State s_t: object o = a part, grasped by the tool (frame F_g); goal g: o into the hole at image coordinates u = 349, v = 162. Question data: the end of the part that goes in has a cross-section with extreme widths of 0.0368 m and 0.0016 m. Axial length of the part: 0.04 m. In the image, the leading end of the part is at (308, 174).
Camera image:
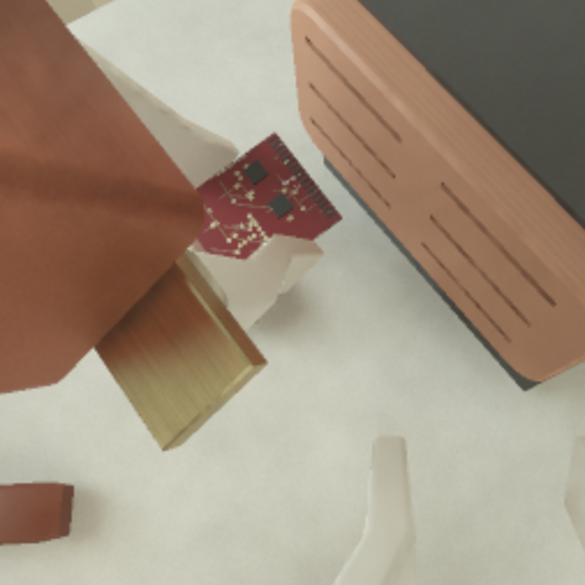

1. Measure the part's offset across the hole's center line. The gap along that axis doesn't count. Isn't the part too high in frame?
Yes

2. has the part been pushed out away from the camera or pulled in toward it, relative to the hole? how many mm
pushed out away from the camera, 9.4 mm

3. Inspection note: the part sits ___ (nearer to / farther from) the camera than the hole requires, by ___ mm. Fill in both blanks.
Farther from, 9.4 mm

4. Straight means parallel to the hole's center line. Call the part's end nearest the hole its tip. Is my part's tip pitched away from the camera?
No.

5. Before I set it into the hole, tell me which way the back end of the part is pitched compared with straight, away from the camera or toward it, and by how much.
Away from the camera by 10°

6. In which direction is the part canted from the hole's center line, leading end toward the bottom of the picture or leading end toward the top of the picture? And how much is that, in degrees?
up, 2°

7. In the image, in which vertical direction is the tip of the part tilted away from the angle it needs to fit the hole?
Up
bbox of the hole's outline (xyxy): [311, 116, 389, 208]
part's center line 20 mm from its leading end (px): (256, 211)
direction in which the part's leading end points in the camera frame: [0.80, -0.60, 0.07]
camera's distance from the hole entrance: 18.9 cm
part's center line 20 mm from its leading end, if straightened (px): (256, 209)
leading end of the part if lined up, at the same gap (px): (322, 180)
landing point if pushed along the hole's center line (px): (334, 156)
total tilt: 10°
